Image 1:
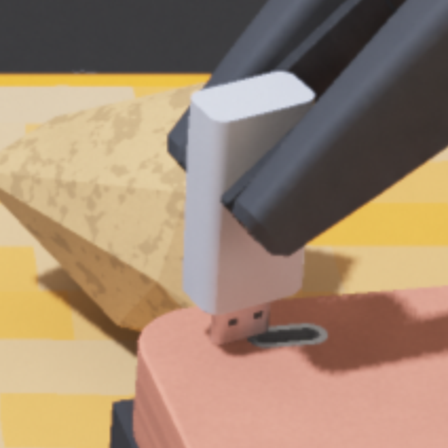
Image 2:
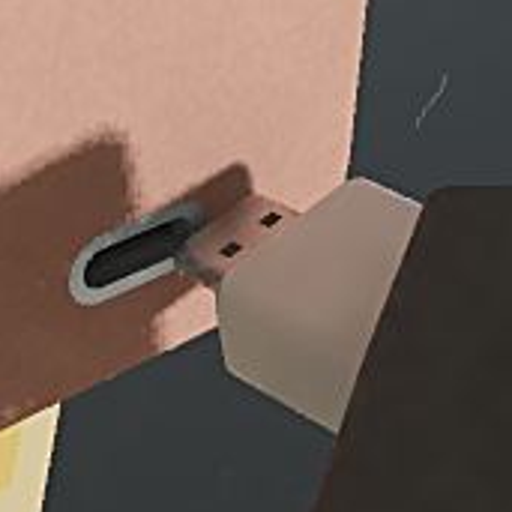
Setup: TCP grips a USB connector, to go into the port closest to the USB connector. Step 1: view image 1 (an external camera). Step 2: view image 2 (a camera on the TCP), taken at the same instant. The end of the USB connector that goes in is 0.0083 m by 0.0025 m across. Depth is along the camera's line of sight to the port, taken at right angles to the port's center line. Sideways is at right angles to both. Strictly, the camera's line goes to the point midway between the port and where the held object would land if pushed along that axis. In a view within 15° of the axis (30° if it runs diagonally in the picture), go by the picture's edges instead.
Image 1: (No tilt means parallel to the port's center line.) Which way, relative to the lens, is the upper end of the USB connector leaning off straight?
Toward the lens
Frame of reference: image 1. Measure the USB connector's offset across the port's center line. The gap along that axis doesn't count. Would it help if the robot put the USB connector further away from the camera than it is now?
Yes
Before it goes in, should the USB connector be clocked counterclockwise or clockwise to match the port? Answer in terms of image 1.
clockwise
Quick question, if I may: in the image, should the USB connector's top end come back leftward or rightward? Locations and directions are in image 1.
It should come back 2° rightward.
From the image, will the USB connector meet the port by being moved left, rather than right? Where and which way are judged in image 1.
No
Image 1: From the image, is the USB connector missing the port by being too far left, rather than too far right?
Yes
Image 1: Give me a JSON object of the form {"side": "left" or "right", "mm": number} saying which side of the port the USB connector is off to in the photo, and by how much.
{"side": "left", "mm": 6.0}
